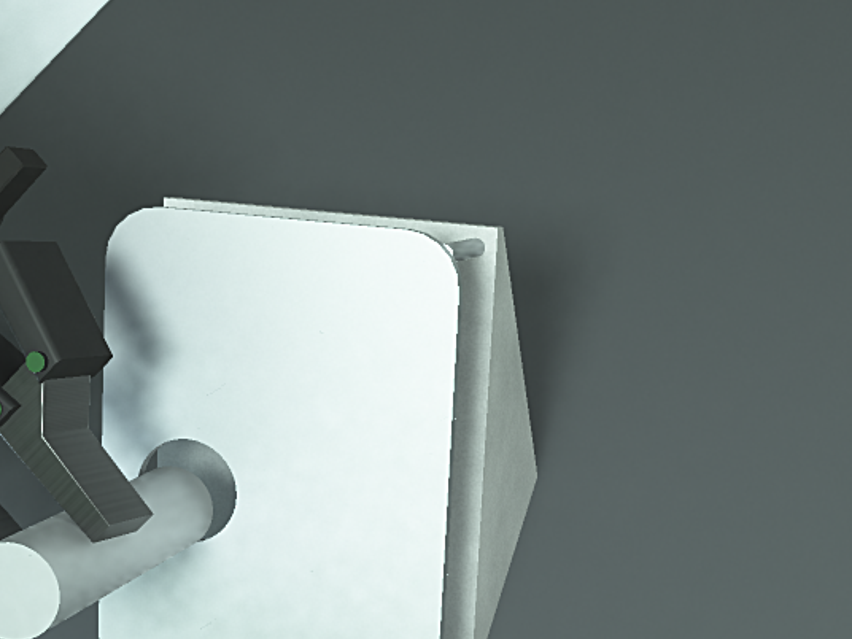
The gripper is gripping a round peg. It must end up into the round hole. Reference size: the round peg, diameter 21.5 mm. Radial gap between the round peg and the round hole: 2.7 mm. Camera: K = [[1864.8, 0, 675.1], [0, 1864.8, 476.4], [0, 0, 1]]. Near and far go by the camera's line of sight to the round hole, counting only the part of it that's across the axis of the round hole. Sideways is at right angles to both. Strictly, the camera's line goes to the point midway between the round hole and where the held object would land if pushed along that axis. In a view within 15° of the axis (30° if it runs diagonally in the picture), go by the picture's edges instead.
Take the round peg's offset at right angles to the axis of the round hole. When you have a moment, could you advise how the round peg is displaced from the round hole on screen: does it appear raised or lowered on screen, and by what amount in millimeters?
Lowered, 2.4 mm

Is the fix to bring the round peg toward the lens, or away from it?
Toward the lens, 4.7 mm.

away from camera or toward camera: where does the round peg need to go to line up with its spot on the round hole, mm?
toward camera, 4.7 mm

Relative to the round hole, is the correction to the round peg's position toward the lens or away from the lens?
Toward the lens

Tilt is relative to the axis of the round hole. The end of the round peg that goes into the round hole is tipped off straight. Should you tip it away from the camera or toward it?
toward

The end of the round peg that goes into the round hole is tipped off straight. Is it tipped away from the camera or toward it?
away

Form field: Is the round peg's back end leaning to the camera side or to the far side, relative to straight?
The back end leans 2° to the camera side.
